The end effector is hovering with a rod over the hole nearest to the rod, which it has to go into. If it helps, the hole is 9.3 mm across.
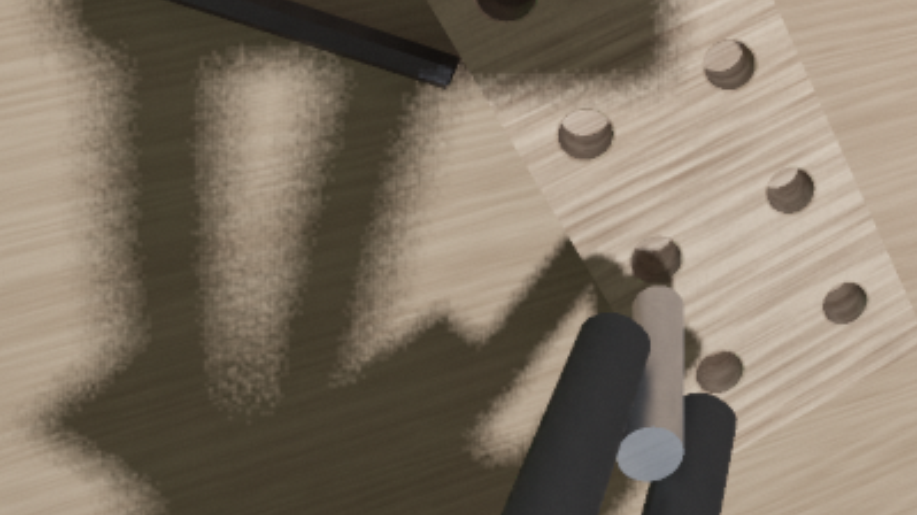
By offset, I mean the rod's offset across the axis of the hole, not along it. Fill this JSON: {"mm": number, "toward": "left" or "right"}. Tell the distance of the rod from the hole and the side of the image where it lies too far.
{"mm": 1, "toward": "left"}
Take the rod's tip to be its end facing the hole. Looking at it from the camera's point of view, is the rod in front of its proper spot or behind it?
behind
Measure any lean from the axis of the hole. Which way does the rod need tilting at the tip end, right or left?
Left
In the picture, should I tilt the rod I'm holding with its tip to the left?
Yes
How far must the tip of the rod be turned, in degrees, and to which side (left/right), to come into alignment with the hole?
7 degrees, left
